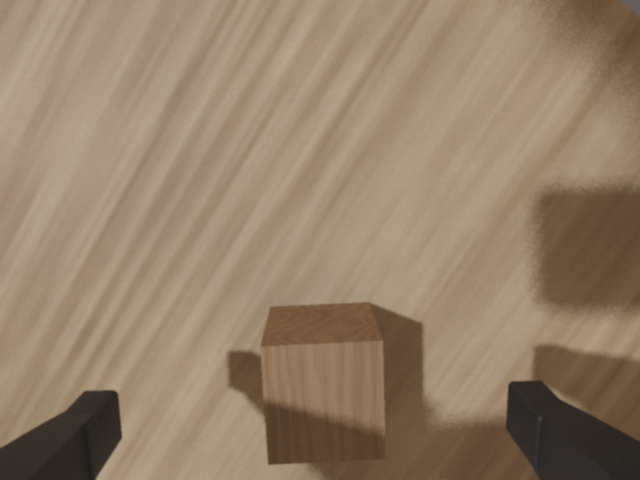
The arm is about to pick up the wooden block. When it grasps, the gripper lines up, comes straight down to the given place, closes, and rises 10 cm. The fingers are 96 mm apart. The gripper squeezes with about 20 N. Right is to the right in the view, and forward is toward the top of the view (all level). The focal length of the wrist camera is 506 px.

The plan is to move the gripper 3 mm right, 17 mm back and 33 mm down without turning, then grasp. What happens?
It's held firmly, and lifts cleanly.

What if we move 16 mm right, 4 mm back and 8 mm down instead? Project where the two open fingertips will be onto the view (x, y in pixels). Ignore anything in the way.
[193, 413] and [551, 404]
